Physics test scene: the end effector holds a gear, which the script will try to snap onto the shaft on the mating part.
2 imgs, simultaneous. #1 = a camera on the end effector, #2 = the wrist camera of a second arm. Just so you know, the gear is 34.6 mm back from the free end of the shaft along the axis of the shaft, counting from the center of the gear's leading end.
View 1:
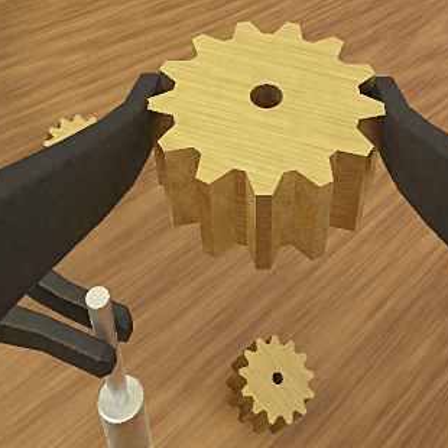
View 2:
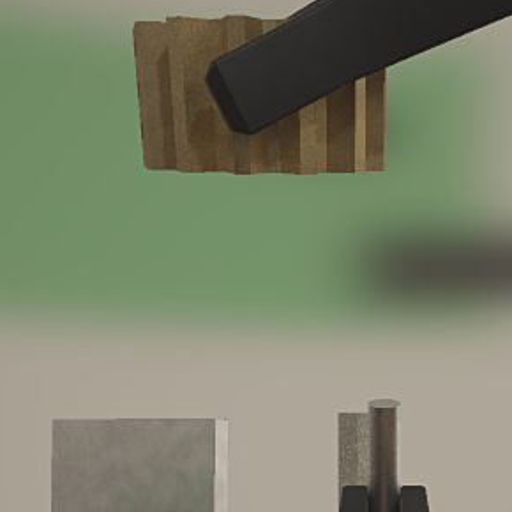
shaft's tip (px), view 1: (97, 297)
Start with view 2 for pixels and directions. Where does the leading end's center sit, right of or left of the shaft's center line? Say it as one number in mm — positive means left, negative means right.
+18.5
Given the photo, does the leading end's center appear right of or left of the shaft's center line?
left
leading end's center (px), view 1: (265, 171)
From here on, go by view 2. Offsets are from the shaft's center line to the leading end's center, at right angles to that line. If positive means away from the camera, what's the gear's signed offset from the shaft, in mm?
+32.2 mm
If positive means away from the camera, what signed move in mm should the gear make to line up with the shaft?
-32.2 mm
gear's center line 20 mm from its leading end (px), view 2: (262, 44)
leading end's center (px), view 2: (266, 167)
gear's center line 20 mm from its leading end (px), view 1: (266, 103)
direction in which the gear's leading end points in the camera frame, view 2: [-0.01, 0.94, 0.35]
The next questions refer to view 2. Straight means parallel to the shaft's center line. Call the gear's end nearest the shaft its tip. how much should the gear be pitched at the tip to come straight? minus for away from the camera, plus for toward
+2°
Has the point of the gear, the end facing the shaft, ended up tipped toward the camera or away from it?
Away from it
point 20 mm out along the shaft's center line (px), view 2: (384, 273)
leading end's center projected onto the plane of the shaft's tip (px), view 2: (275, 357)
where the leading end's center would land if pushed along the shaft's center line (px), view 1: (258, 263)
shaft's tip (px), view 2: (384, 403)
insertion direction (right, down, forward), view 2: [0.00, 0.95, 0.31]
